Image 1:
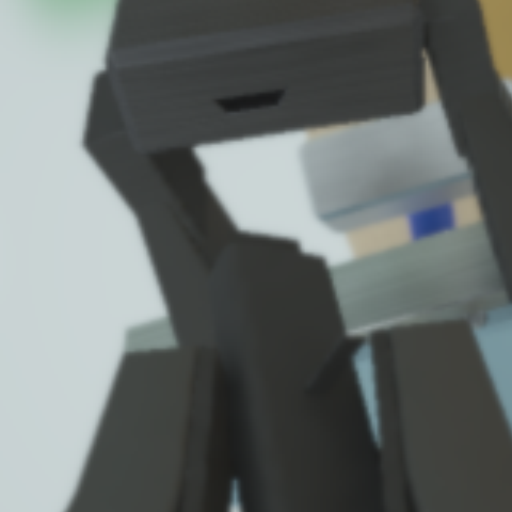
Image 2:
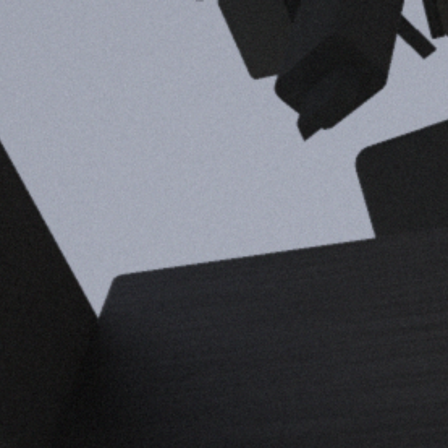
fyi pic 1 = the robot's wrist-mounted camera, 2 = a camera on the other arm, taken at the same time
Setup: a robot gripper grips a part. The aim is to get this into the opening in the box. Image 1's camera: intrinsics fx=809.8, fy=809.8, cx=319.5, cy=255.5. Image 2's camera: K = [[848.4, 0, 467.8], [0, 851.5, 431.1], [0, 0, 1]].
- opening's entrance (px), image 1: x=251, y=103
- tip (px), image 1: x=260, y=239
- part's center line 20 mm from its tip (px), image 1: x=288, y=372
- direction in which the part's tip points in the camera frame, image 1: [-0.20, -0.74, 0.65]
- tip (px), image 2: x=321, y=117
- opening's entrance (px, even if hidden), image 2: x=307, y=290
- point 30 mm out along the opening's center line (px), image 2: x=340, y=119
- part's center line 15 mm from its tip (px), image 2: x=343, y=34
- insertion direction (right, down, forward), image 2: [-0.03, 0.81, -0.58]
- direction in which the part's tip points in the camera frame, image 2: [-0.10, 0.88, -0.47]
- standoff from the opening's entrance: 24.2 mm
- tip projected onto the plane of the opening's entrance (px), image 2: x=290, y=261
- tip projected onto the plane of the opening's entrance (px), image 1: x=255, y=128
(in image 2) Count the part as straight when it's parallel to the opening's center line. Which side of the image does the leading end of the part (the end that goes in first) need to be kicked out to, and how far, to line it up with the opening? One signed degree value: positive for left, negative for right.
-2°
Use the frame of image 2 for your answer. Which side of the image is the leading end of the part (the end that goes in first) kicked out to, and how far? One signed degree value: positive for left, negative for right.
2°
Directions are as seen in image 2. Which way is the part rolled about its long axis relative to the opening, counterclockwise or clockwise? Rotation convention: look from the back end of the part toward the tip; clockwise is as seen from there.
clockwise
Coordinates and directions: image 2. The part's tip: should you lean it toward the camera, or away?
toward
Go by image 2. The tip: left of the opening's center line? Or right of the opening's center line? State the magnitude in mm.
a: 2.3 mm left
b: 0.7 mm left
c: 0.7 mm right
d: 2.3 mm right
a
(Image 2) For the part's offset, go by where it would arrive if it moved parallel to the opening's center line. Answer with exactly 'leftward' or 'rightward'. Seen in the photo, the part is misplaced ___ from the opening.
leftward
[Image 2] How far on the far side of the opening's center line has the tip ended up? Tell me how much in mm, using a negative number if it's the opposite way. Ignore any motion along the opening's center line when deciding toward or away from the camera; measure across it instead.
-3.6
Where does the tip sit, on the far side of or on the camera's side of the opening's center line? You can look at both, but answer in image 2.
camera's side
